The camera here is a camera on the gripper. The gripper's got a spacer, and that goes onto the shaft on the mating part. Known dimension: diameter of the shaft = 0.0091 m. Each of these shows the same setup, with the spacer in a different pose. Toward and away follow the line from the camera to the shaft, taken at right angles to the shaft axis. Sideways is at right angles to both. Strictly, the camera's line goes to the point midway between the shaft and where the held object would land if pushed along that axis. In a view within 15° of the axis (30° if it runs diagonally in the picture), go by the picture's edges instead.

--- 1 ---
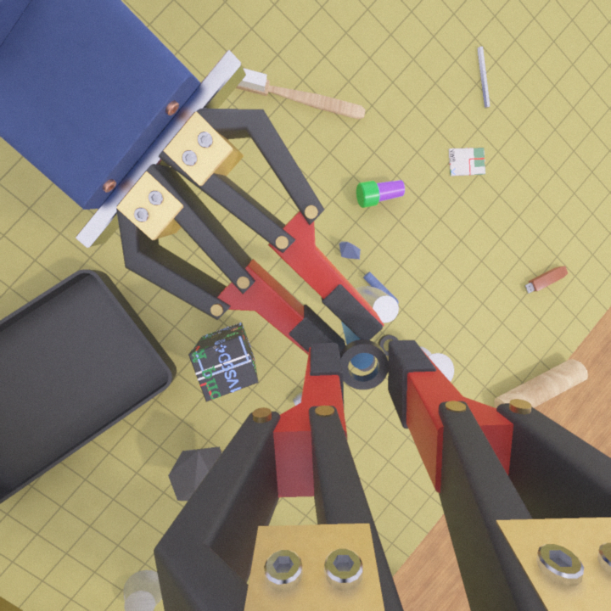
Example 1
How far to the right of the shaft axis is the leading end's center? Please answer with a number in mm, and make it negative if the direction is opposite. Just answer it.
0
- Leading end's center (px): (362, 361)
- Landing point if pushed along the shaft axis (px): (361, 358)

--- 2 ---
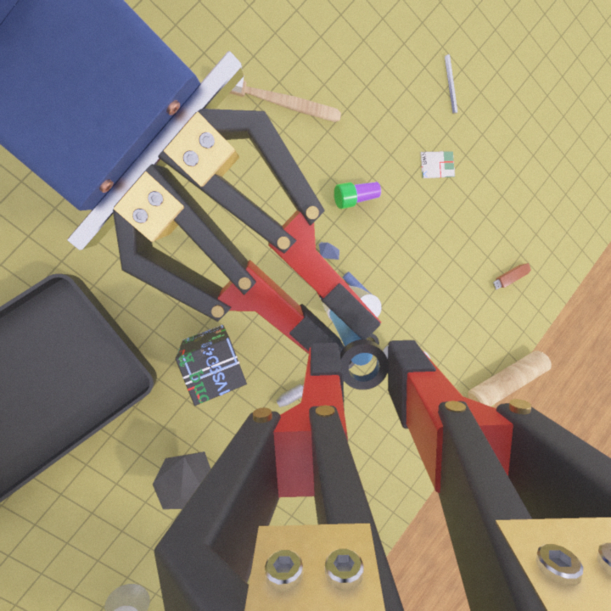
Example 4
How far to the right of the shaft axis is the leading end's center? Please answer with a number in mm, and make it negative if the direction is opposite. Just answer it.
-1
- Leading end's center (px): (361, 361)
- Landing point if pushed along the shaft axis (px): (357, 354)

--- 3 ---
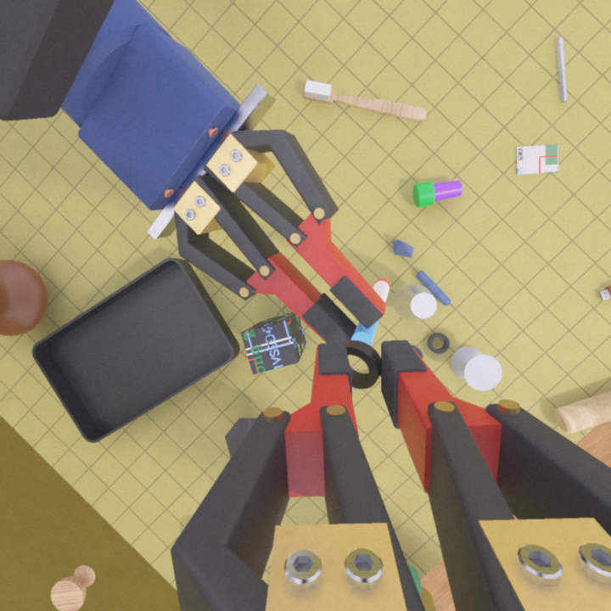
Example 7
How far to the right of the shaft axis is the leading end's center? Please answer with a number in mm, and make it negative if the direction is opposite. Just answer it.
+2
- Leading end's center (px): (360, 360)
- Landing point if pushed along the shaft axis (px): (368, 337)

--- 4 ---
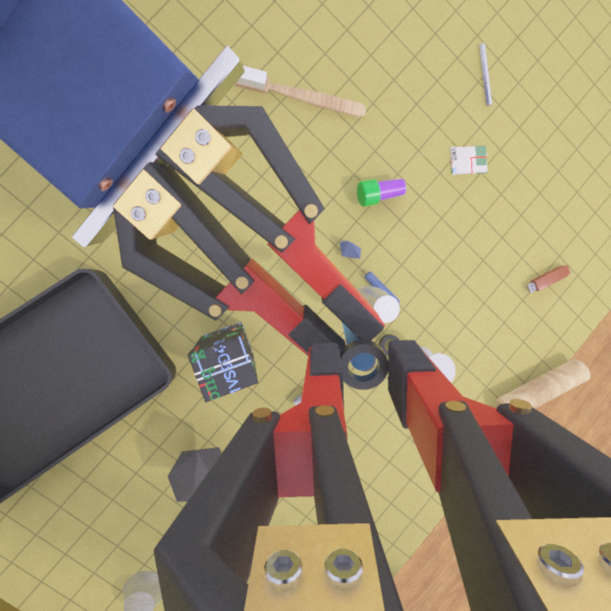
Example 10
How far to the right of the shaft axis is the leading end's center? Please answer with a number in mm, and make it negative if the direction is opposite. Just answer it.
0
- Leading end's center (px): (362, 361)
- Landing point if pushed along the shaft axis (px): (361, 360)
